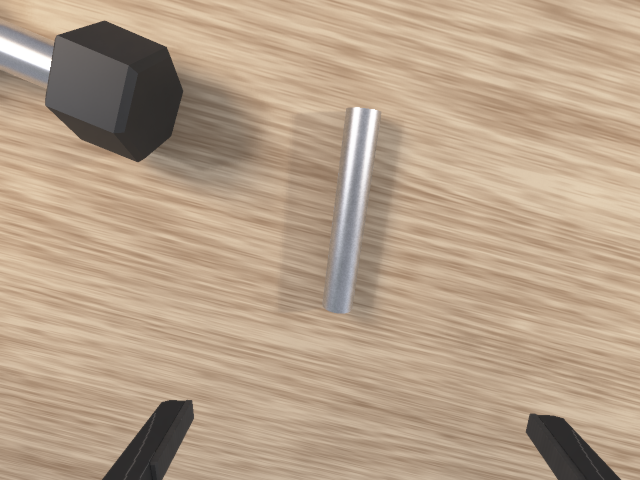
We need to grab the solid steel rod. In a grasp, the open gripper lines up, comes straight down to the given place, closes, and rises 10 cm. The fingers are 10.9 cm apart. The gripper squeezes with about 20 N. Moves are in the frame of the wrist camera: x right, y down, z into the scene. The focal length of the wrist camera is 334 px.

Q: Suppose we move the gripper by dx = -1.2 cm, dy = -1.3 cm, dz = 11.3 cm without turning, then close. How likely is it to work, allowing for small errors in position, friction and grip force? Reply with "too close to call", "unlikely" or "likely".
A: too close to call
